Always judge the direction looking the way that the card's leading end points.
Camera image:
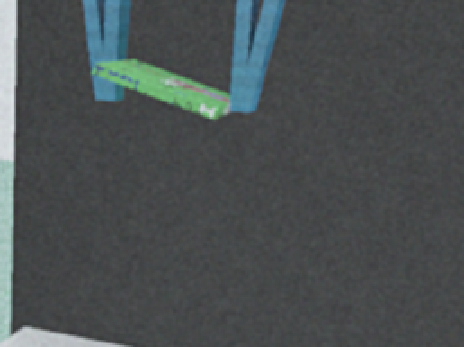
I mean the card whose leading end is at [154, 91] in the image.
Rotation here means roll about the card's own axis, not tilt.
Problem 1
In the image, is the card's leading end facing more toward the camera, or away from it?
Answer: Toward

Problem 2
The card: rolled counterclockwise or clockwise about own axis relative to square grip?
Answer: Counterclockwise
